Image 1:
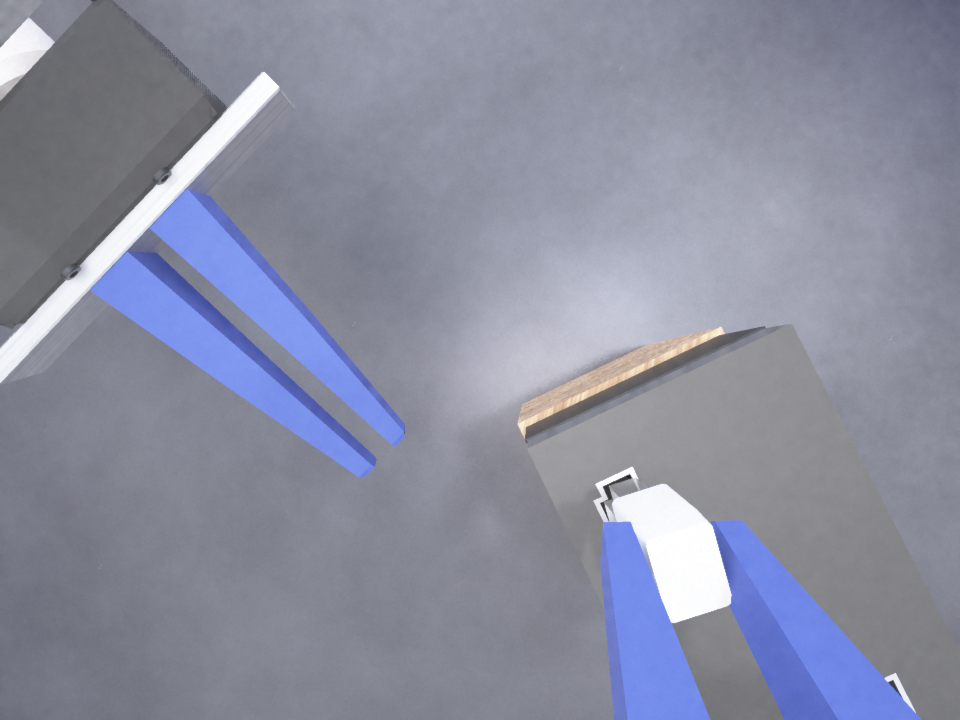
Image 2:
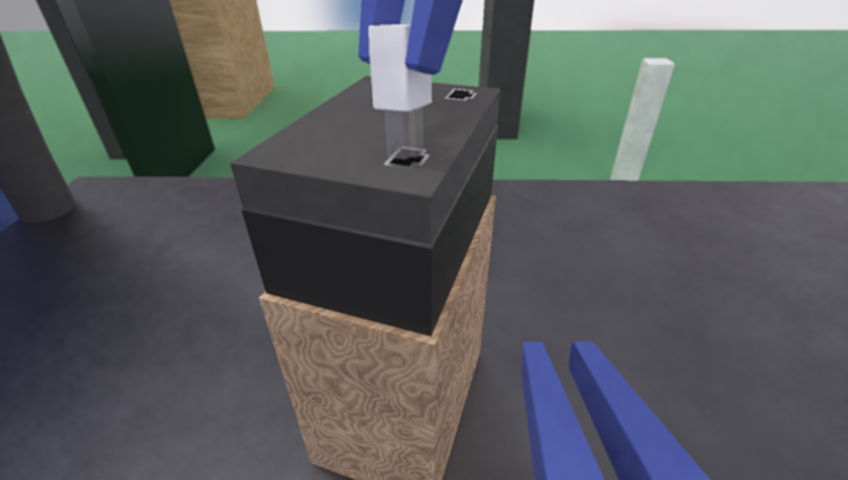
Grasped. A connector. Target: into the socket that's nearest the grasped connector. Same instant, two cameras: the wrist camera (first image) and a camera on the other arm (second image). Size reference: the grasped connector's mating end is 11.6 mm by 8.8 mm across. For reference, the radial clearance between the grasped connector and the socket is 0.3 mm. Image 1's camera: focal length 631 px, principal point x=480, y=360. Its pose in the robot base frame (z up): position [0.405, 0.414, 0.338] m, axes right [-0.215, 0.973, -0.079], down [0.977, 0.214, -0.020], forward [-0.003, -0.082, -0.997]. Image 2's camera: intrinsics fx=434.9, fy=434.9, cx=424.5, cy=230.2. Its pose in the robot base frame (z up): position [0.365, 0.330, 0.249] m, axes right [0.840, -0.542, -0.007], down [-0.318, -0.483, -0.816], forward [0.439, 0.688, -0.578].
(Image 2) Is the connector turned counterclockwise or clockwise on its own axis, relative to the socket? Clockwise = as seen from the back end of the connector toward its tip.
clockwise
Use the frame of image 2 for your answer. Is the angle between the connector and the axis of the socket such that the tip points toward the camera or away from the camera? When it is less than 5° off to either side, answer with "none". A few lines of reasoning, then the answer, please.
If it were straight, the connector would be seen about 65° from end-on
It's seen about 74° from end-on
Its back end leans 74 - 65 = 9° away from the camera, so its tip points toward the camera
Answer: toward
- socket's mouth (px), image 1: x=627, y=503
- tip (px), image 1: x=628, y=504
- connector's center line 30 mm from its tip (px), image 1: x=673, y=555
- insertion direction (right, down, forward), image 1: [0.08, 0.02, 1.00]
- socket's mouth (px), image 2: x=405, y=157
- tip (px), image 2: x=405, y=153
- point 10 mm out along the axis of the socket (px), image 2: x=404, y=128
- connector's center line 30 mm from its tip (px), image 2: x=401, y=54
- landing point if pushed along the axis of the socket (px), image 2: x=405, y=157
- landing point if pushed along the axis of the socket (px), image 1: x=628, y=503
